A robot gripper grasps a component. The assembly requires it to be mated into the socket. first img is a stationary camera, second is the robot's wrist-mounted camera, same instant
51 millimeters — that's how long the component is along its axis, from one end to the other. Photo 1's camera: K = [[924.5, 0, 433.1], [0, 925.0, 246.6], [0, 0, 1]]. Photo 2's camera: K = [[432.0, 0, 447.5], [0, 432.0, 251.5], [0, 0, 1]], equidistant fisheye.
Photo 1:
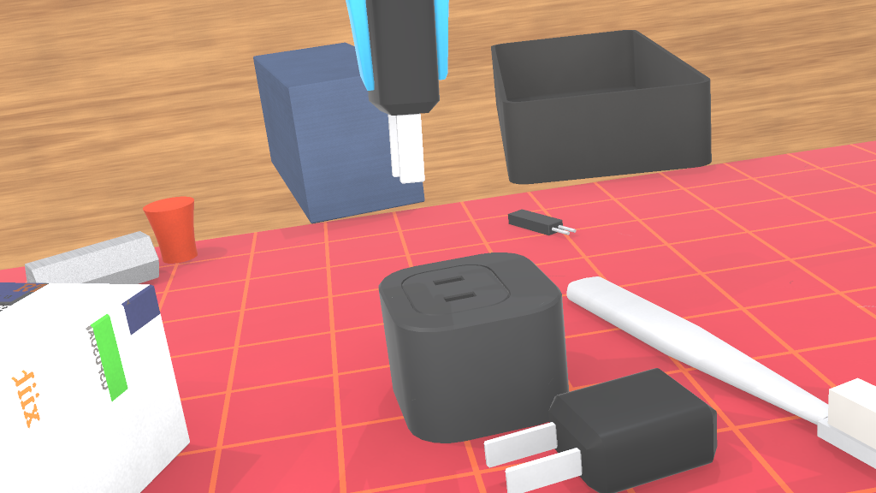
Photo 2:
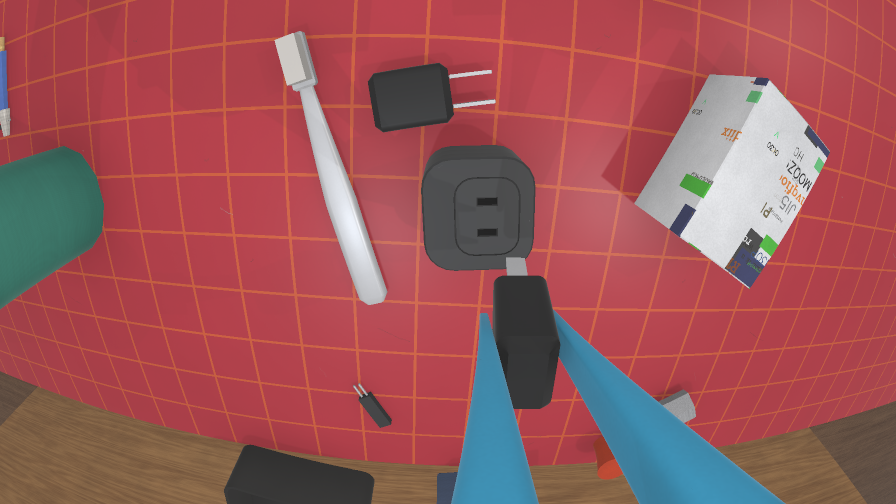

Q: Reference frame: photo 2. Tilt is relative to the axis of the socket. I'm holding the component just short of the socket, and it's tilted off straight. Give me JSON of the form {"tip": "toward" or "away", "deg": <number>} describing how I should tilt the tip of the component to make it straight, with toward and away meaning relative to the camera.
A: {"tip": "away", "deg": 4}
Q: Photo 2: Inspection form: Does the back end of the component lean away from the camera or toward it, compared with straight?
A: The back end leans 4° away from the camera.
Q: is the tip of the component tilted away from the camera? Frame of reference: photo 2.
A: no
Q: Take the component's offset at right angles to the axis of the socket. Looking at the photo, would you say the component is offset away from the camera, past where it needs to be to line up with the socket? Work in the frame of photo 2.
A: Yes
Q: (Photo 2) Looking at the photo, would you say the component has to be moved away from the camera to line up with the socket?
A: No
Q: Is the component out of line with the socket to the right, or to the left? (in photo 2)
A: right
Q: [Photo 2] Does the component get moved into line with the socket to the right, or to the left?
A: left
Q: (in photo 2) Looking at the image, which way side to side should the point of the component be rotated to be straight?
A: Left
